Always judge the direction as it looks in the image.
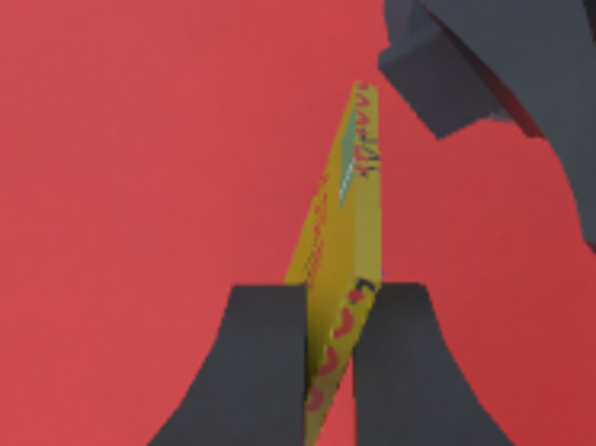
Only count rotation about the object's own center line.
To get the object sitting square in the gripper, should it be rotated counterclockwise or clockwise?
counterclockwise
